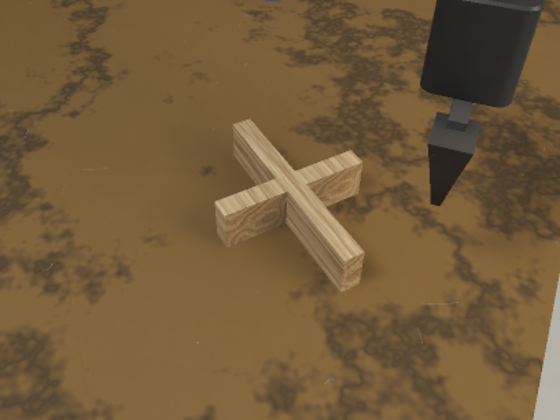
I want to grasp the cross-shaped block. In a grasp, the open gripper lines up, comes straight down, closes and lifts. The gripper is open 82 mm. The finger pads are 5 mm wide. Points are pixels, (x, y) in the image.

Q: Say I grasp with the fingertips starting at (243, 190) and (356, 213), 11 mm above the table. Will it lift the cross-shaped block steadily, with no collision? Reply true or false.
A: true
